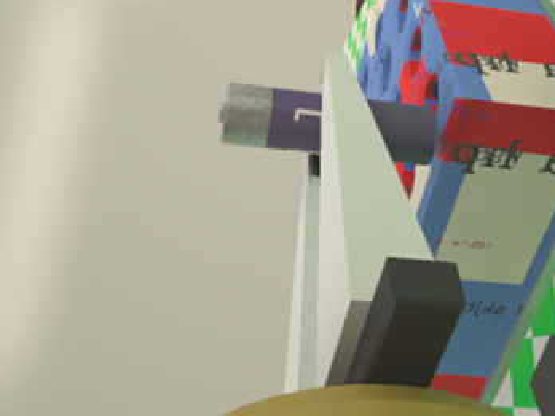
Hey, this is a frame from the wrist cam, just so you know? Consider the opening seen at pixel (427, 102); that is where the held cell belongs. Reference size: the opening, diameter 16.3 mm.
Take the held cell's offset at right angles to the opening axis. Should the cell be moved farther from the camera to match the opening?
Yes

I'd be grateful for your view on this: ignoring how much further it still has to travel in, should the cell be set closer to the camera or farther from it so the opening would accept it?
farther

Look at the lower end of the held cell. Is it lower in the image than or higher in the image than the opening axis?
Lower

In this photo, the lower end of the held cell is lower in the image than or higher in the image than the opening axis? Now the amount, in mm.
8 mm lower

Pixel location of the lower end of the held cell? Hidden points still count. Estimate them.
[428, 135]

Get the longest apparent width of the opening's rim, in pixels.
61

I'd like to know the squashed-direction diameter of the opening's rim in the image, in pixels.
18

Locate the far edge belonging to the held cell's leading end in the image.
[420, 134]

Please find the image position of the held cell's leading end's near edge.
[438, 137]

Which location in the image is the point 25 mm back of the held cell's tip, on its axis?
[328, 124]

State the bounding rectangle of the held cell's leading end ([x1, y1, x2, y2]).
[420, 106, 438, 165]

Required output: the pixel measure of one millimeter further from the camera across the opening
1.1

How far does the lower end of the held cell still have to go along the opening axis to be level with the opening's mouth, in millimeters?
3 mm

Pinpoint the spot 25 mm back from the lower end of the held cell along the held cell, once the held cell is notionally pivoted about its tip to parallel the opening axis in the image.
[328, 124]

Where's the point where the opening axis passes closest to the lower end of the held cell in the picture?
[415, 100]

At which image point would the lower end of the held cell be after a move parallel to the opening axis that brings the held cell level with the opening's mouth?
[442, 137]
